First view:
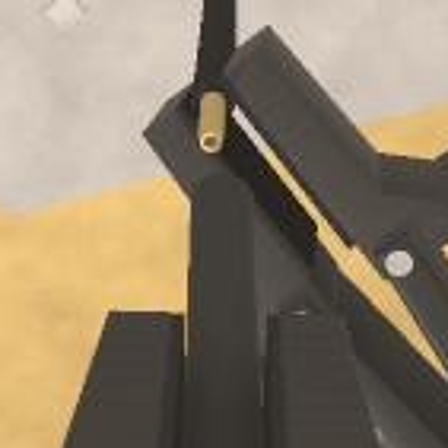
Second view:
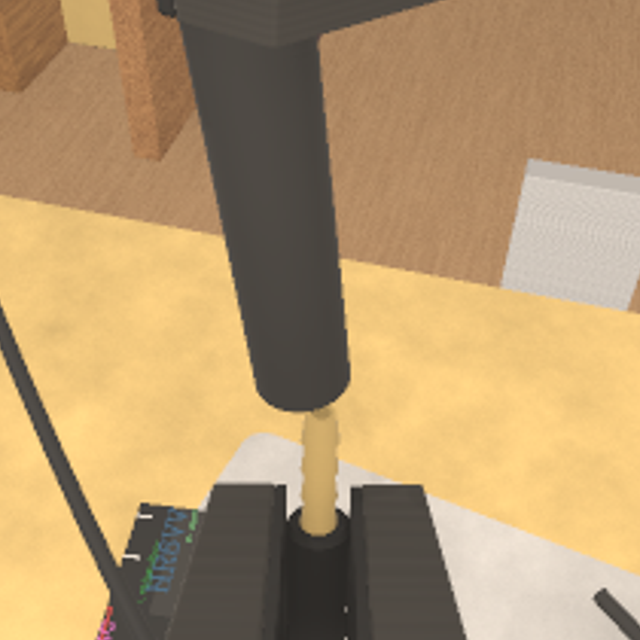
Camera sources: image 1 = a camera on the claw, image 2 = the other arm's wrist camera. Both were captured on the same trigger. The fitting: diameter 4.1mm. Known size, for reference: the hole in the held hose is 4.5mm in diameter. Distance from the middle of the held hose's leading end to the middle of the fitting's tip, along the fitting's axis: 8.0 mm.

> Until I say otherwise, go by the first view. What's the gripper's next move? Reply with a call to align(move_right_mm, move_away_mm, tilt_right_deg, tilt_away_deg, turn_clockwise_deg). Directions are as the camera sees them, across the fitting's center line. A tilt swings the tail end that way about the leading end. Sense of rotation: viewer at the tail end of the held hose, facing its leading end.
align(-2.0, -5.0, -2, -11, 0)
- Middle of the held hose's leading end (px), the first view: [221, 196]
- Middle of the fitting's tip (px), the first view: [210, 142]
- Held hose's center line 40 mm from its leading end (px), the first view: [222, 416]
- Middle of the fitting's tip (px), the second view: [320, 412]
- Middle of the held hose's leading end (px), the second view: [303, 378]
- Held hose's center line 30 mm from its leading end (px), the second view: [257, 80]
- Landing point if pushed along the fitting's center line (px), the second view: [302, 444]
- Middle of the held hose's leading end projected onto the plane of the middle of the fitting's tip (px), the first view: [222, 172]
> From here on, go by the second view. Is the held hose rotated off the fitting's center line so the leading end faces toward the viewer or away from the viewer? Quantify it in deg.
Away, 10°
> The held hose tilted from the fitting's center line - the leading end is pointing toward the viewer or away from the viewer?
Away
